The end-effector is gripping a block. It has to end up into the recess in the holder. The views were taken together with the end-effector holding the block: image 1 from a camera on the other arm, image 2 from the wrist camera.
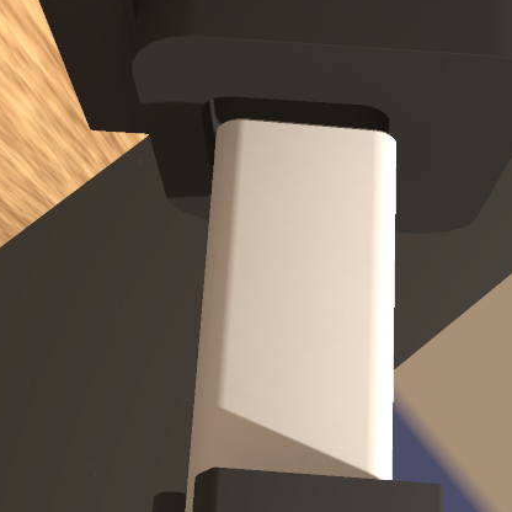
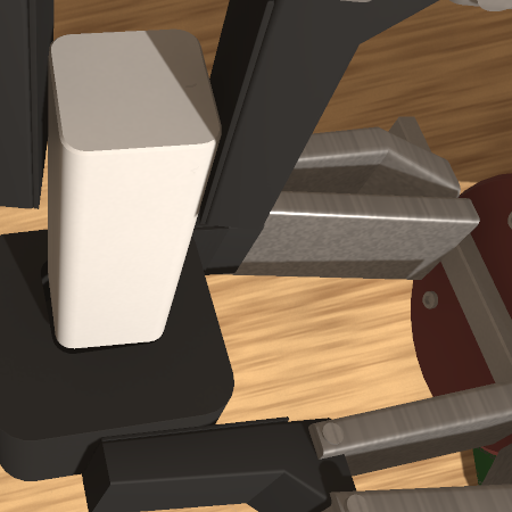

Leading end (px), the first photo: [301, 163]
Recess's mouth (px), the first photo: [294, 147]
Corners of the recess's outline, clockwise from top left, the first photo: [198, 94], [394, 106], [372, 191], [211, 181]
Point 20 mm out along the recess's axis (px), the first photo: [284, 293]
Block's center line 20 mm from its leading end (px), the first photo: [294, 312]
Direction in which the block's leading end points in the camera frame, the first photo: [0.04, -0.96, 0.29]
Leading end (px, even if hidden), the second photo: [104, 297]
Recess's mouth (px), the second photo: [101, 299]
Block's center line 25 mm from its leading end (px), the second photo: [114, 227]
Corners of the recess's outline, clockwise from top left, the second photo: [37, 258], [144, 246], [168, 340], [55, 356]
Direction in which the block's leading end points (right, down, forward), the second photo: [-0.05, 0.44, 0.90]
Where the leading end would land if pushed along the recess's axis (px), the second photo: [103, 303]
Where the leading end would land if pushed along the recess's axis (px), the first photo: [302, 147]
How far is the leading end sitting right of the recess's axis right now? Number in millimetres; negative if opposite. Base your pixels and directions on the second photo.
0.6
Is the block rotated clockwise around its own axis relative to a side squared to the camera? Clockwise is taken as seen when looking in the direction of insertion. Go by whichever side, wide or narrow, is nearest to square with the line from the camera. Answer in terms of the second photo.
No
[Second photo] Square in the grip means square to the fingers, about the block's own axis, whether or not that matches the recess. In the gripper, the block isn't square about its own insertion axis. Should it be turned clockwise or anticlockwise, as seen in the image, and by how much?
clockwise, 11°
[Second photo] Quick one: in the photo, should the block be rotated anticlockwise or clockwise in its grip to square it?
It should be rotated clockwise in its grip.
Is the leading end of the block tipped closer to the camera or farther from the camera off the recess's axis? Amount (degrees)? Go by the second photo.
1° farther
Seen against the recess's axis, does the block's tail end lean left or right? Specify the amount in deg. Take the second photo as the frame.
1° left
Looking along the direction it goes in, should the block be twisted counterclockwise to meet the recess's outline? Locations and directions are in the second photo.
Yes.
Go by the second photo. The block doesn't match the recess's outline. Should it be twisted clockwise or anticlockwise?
anticlockwise
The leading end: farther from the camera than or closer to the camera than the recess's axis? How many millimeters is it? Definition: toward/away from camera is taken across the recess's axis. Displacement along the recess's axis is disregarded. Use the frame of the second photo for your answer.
1.0 mm closer
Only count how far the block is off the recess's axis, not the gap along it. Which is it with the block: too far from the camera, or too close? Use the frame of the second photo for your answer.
Too close to the camera, 1.0 mm.
